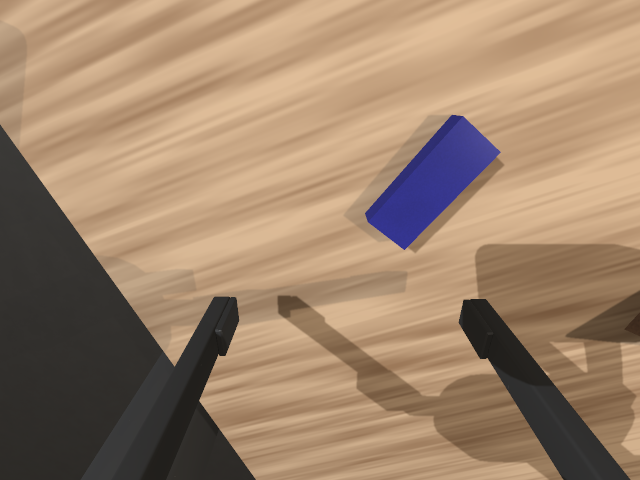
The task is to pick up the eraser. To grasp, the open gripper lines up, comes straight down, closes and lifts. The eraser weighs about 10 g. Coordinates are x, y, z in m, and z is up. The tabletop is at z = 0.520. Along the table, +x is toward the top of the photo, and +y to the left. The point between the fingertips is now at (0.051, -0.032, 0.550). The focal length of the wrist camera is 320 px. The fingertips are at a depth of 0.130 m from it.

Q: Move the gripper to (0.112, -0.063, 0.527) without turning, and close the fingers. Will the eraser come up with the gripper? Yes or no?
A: Yes

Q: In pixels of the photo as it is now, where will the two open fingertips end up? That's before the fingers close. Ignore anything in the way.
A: (314, 148) and (544, 148)

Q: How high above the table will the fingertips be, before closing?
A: 0.007 m
